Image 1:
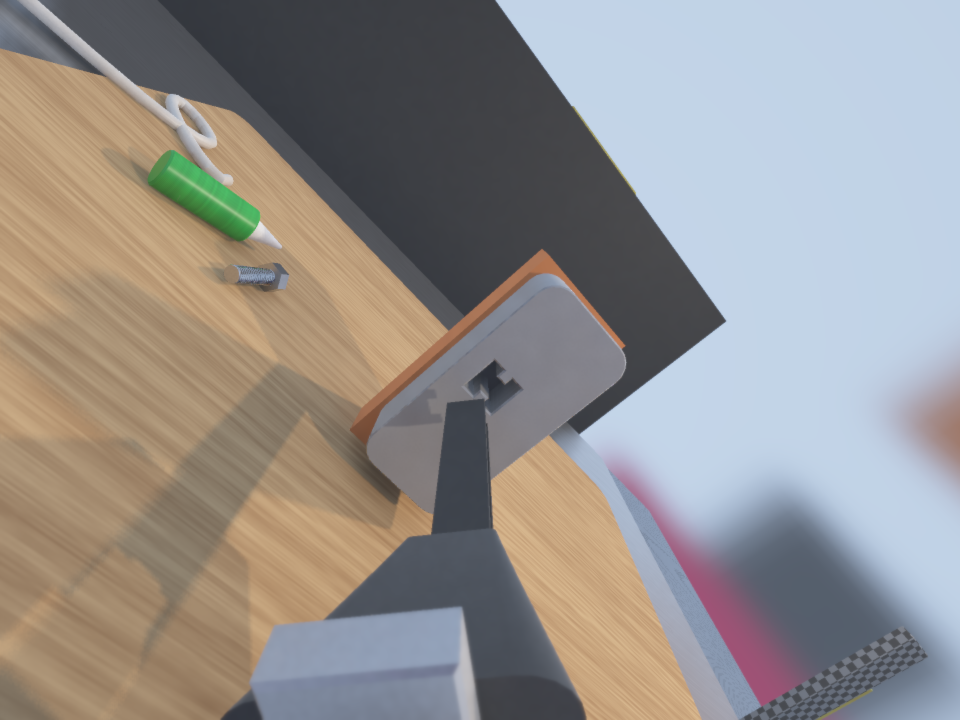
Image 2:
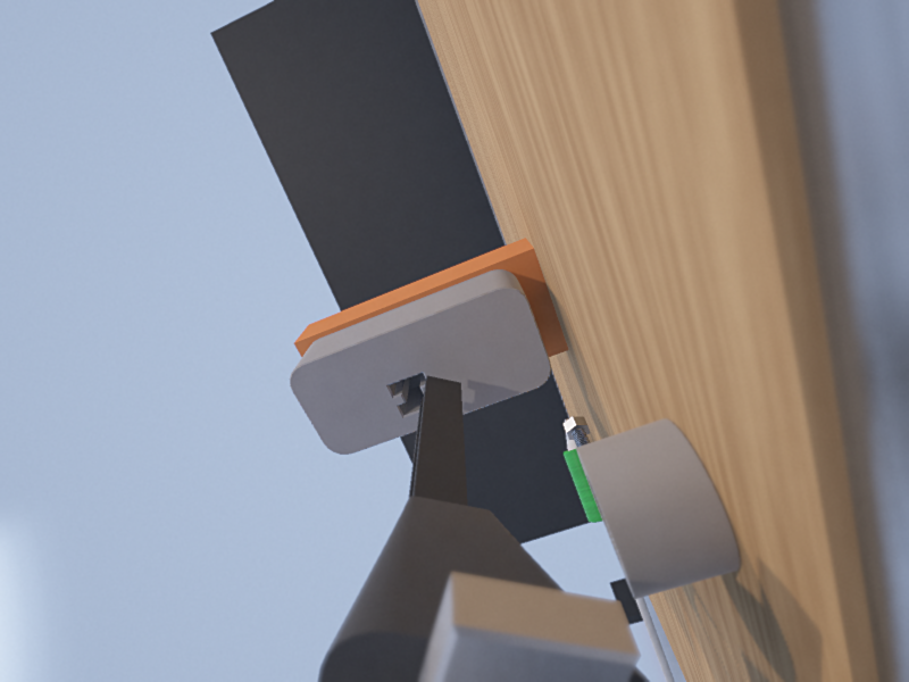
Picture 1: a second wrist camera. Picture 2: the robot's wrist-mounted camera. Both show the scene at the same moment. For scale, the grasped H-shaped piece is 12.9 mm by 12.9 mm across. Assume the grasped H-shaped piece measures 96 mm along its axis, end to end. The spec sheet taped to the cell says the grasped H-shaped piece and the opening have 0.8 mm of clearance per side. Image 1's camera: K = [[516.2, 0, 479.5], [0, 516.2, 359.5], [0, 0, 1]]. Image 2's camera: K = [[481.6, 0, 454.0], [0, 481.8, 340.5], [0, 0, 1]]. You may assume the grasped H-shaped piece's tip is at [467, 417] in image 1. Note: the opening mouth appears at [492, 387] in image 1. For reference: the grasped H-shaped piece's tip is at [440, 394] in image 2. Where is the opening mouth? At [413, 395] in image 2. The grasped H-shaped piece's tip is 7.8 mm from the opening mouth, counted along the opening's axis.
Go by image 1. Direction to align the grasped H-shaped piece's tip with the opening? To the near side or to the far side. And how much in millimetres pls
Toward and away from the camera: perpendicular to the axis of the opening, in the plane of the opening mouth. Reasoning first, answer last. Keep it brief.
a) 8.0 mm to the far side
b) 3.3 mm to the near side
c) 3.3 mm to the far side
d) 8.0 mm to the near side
Image 1: tip at [467, 417], opening at [492, 387]
Image 2: tip at [440, 394], opening at [413, 395]
Let g be the gap along the axis, d the offset away from image 1's camera, and s the offset to the right in image 1
s ≈ -8.7 mm
In image 1 it looks 9.7 mm out along the axis: 0.36 g + 0.93 d + 0.06 s = 9.7
In image 2 it looks -1.7 mm out along the axis: 0.48 g - 0.86 d - 0.16 s = -1.7
Solving: g = 7.8 mm, d = 8.0 mm
Final answer: d

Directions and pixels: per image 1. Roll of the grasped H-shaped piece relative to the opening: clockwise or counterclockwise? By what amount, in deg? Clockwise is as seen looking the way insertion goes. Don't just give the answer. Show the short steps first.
Across its tip, its midline runs from [449, 419] to [486, 415]
Matched to the opening, that would run from [454, 428] to [481, 406]
So it's rolled about 35° clockwise
Final answer: 35° clockwise

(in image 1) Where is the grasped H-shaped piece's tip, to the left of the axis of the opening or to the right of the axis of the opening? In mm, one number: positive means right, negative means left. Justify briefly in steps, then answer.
Tip at [467, 417], opening at [492, 387]
Gap along the axis ≈ 7.8 mm
Pushed straight in, it lands at [468, 408]
Its miss has a component of 24.1 px left
Scale that way ≈ 2.78 px/mm
Offset = 24.1 / 2.78 = 8.7 mm
Final answer: -8.7

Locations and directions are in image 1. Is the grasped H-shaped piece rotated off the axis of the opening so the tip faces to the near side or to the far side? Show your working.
If it were straight, the grasped H-shaped piece would be seen about 25° from end-on
It's seen about 26° from end-on
Its tail end leans 26 - 25 = 1° to the far side, so its tip points to the near side
Final answer: near side

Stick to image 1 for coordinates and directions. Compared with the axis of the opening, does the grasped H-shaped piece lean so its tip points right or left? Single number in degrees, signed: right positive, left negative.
-1

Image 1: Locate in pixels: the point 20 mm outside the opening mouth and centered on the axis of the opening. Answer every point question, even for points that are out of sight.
[493, 410]

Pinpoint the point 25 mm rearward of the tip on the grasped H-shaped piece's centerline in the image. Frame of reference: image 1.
[466, 454]

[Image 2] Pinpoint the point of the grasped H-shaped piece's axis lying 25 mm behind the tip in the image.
[438, 428]

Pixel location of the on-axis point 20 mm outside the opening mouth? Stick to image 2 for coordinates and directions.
[408, 422]

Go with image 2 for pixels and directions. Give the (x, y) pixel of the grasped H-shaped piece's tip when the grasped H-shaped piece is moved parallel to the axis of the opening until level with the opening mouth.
[440, 384]

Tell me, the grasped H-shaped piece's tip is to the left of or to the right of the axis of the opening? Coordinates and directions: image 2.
right

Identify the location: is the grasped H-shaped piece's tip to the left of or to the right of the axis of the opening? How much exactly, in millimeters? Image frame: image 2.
10.3 mm right
